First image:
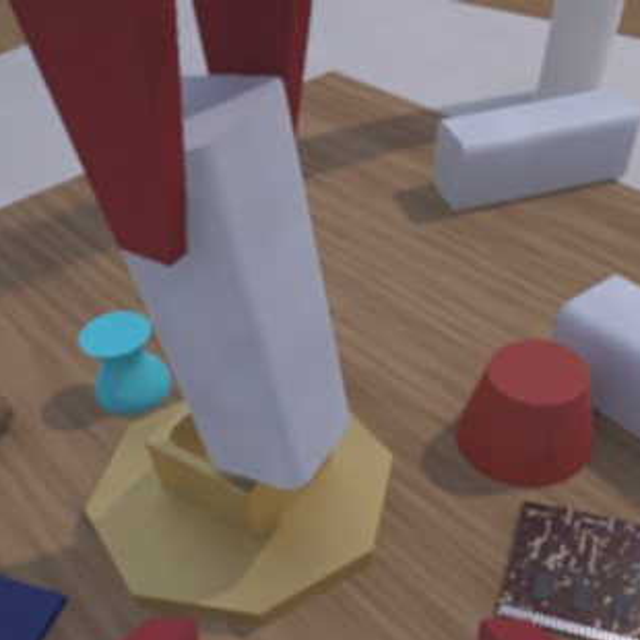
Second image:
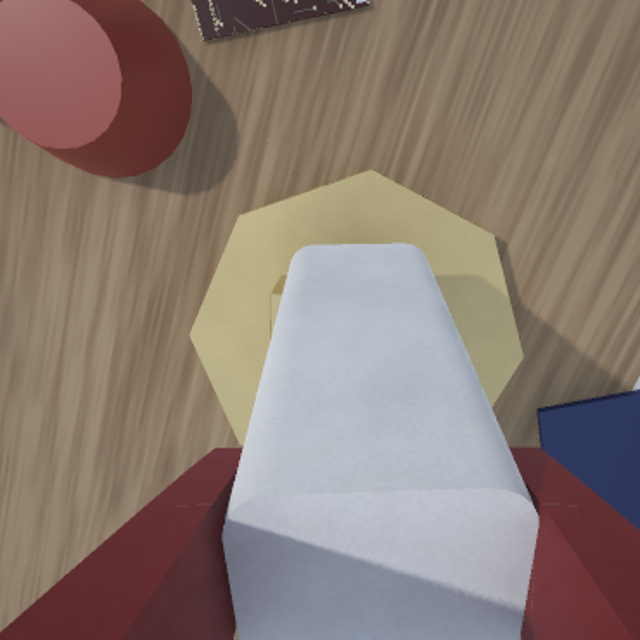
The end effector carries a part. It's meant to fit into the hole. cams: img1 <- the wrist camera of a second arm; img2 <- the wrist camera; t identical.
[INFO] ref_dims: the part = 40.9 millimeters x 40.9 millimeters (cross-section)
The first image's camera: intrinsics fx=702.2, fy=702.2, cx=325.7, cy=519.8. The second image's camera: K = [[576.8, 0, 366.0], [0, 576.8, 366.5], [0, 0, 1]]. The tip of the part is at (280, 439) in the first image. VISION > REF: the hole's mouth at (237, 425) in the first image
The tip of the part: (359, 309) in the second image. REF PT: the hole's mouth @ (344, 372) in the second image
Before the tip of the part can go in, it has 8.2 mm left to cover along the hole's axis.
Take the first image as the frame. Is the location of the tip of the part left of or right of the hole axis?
Right
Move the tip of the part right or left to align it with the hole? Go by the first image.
Left
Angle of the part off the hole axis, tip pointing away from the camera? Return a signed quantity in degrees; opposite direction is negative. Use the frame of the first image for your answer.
-3.5
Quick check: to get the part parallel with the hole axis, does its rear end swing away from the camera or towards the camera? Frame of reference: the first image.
Towards
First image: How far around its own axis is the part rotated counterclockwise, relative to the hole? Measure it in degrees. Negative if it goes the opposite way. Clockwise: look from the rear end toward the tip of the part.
4.9
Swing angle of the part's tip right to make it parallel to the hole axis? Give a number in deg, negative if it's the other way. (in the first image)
-6.0
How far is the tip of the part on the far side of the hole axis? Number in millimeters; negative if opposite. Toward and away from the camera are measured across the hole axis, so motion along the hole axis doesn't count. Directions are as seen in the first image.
-19.8
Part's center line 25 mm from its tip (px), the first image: (263, 385)
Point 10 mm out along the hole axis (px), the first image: (233, 405)
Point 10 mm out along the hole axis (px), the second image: (344, 383)
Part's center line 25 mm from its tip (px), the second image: (362, 343)
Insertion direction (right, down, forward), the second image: [-0.02, -0.36, 0.93]
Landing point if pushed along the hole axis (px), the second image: (359, 302)
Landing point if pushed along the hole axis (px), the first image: (282, 454)
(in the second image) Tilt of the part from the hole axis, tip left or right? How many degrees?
1.5 deg left
